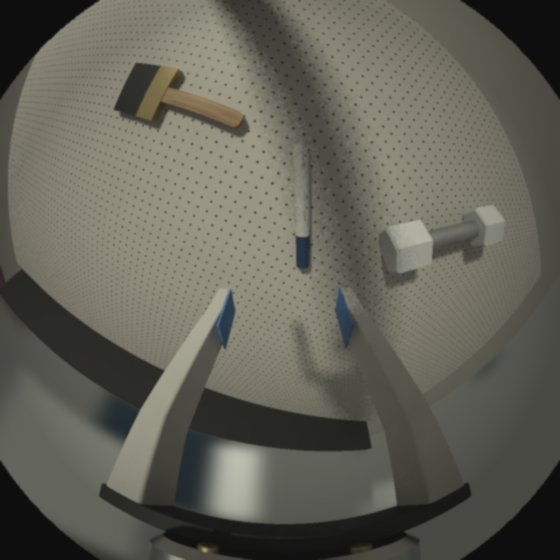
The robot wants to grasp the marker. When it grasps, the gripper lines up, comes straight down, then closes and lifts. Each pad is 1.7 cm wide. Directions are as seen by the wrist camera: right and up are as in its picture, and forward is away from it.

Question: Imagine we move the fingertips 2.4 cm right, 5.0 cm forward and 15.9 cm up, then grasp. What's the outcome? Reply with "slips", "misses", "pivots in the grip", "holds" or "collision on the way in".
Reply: misses

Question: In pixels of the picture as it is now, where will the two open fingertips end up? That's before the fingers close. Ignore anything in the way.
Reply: (276, 131) and (336, 133)

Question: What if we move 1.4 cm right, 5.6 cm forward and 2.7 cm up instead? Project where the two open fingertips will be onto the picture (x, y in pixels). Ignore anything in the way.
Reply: (264, 262) and (334, 262)

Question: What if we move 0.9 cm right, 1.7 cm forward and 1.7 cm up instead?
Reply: (253, 272) and (343, 271)

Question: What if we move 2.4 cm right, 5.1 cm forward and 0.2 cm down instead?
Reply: (276, 296) and (347, 295)

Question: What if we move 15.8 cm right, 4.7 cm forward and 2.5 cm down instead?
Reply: (417, 318) and (457, 313)
